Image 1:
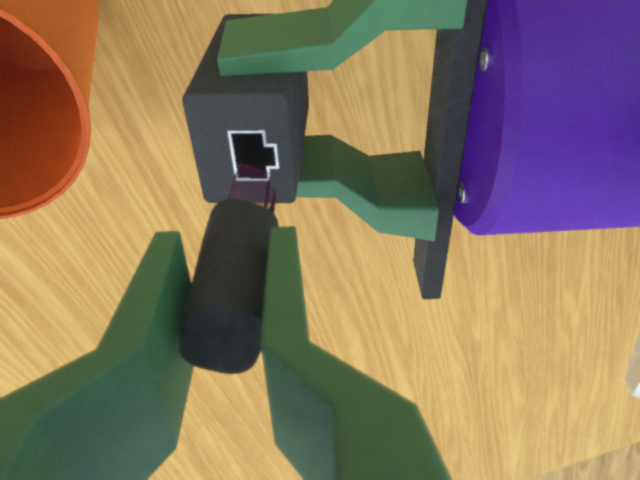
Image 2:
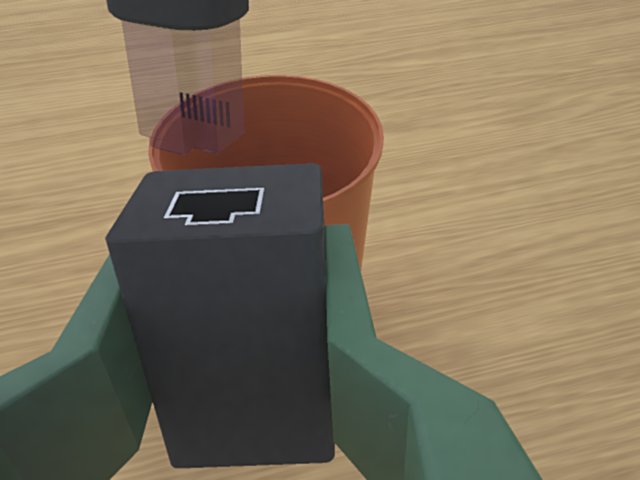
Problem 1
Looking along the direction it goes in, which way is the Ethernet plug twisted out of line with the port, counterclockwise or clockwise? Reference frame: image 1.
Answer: It's twisted 23° clockwise out of line.

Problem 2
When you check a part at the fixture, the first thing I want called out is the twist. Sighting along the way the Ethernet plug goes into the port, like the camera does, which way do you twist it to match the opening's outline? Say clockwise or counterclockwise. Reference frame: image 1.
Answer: counterclockwise

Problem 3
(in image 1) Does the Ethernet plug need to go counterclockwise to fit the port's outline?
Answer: Yes

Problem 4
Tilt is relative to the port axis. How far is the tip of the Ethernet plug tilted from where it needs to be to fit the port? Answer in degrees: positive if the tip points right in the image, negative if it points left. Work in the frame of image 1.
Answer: -3°

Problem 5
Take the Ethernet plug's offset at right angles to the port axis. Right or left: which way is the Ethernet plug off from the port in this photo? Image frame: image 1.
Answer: It's off to the right.

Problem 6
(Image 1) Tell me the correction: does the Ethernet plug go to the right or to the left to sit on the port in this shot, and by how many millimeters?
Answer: To the left, 1.3 millimeters

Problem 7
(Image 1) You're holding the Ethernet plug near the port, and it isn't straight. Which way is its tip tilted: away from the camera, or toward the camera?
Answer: away

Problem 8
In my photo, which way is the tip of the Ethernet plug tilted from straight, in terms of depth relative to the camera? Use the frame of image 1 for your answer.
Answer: Away from the camera

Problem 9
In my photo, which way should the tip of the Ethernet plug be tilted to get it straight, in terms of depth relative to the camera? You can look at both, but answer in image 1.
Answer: Toward the camera

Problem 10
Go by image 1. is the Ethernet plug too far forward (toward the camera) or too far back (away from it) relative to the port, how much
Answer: too far back, 1.0 mm
